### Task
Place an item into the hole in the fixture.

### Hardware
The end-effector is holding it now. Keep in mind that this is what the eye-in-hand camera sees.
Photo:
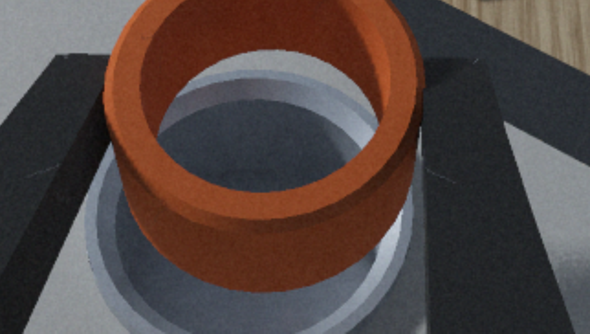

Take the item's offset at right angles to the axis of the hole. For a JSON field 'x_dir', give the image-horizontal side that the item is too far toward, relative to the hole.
right
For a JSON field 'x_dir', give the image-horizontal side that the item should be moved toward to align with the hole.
left
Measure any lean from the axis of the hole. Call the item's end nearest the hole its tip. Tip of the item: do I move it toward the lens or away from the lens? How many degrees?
Toward the lens, 5°
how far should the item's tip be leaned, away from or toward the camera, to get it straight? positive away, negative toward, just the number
-5°
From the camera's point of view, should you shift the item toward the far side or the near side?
The far side
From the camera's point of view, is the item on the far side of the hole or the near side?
The near side
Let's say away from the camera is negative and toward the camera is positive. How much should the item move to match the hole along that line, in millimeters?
-3.7 mm
